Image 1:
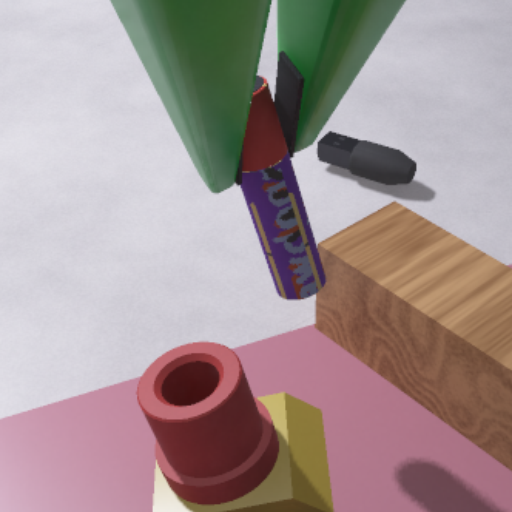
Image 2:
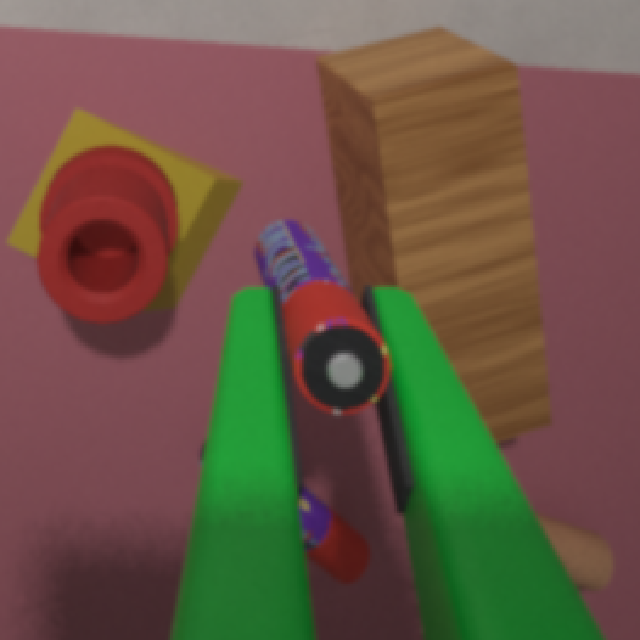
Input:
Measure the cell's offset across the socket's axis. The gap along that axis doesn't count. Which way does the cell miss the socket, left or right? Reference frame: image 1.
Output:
right
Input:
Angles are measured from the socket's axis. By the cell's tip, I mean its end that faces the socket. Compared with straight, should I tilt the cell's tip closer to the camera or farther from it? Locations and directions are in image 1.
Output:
Farther from the camera.
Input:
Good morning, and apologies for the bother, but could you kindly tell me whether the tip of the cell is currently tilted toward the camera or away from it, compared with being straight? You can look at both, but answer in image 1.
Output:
Toward
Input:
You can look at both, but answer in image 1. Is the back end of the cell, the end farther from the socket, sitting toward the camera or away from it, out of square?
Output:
Away from it
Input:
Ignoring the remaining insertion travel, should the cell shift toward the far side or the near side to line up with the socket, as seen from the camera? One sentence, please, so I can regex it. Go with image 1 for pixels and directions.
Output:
It should shift toward the near side.
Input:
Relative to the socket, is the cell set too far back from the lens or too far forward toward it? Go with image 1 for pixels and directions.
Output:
Too far back from the lens, 11.1 mm.
